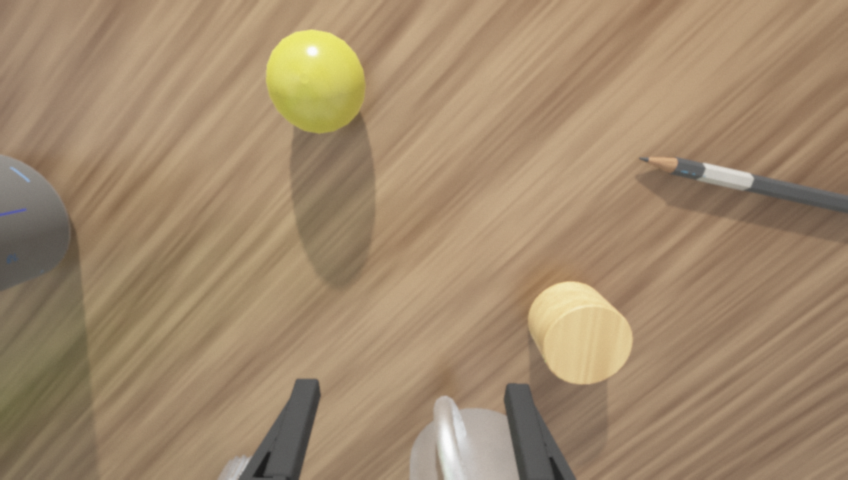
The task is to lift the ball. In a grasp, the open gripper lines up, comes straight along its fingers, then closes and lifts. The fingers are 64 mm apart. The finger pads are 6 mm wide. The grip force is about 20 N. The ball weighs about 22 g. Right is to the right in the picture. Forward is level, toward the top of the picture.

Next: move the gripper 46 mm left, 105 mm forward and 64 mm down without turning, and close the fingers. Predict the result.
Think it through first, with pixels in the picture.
Open fingertips: (229, 83) and (380, 88)
Their height above the table: 25 mm
Way in: clear.
The fingers overlap it by 17 mm from their tips.
Width at the pads: 40 mm
Once gripped, the pads press on it about 10° from head-on.
Weight: about 22 g
Center of mass: (317, 83)
The pads can hold that.
Answer: It's held firmly, and lifts cleanly.

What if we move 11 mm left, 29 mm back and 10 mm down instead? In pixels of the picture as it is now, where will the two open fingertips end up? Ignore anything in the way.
(303, 436) and (468, 439)

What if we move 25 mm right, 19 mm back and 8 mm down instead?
(396, 415) and (564, 419)

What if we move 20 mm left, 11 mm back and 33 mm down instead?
(293, 363) and (442, 366)
